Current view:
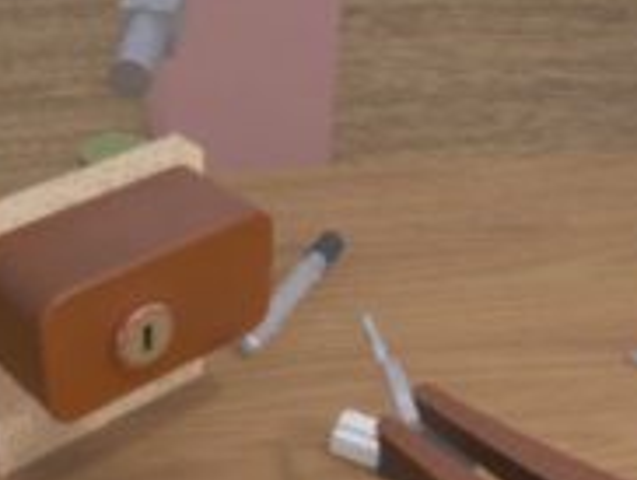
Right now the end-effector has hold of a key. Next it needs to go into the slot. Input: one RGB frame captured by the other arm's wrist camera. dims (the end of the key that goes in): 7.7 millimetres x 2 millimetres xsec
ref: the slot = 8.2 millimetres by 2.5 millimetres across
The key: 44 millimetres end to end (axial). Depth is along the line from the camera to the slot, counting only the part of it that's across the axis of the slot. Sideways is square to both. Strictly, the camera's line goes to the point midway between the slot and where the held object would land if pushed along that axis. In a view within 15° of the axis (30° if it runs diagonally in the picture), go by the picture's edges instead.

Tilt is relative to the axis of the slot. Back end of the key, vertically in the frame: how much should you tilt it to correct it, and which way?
22.5°, up

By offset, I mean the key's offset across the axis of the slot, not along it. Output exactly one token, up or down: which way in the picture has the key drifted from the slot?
up

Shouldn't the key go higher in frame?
No

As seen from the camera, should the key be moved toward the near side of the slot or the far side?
near

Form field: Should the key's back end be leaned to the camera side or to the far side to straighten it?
The back end should be leaned 22.3° to the far side.

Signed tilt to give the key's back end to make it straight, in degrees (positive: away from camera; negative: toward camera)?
+22.3°
